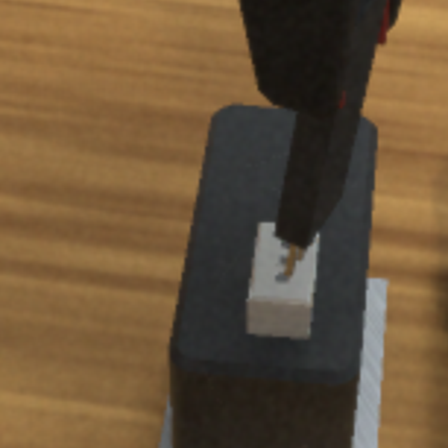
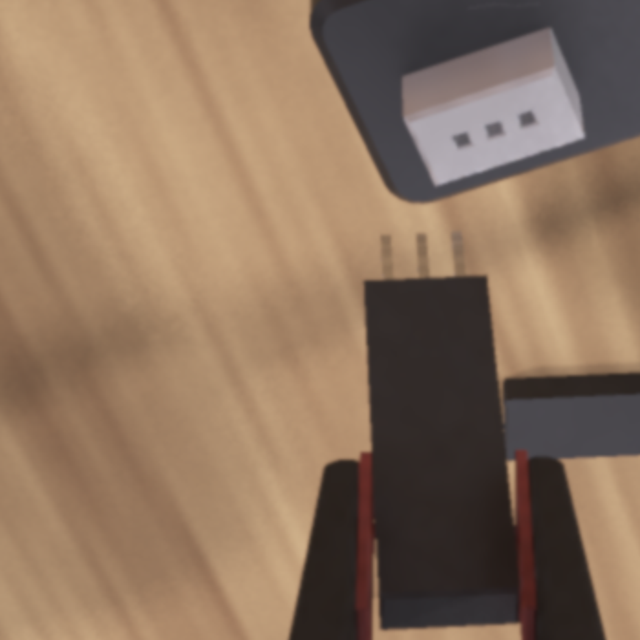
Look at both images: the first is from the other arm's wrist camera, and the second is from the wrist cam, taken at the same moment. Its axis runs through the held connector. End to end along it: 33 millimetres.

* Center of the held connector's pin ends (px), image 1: (299, 258)
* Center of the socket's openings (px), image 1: (284, 260)
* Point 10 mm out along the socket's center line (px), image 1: (287, 193)
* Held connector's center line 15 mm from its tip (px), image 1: (322, 150)
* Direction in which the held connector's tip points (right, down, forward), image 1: [-0.14, 0.66, 0.74]
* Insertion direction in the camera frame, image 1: [-0.04, 0.67, 0.74]
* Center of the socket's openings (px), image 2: (494, 130)
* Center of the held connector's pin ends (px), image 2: (421, 237)
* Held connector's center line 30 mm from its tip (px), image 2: (446, 566)
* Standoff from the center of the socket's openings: 7.4 mm
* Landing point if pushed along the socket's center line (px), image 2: (419, 176)
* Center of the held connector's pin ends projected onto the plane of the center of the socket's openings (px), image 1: (296, 307)

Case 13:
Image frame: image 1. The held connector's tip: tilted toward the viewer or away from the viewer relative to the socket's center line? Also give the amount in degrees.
Away, 0.5°

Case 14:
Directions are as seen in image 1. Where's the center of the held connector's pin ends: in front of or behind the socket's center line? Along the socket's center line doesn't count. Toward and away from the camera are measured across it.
In front

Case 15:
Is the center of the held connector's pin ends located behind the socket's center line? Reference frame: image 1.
No

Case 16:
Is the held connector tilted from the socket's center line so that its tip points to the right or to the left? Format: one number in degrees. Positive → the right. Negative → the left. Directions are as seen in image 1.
-6.0

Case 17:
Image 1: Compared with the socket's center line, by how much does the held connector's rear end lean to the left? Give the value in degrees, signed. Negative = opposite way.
-6.0

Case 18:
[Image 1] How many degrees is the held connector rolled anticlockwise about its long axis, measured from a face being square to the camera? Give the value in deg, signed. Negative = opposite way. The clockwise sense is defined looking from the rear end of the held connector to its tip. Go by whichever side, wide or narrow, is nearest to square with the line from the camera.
-16.2

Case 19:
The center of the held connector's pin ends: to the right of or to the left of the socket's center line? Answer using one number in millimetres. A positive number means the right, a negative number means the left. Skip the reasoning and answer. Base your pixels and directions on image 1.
1.5

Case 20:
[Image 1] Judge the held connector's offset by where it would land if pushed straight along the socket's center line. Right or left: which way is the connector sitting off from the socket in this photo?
right

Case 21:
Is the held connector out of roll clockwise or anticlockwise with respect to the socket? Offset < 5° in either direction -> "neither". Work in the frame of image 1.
Clockwise

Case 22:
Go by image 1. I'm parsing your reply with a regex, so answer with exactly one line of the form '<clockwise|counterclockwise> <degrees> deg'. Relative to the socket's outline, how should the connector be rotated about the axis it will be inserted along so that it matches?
counterclockwise 20.0 deg
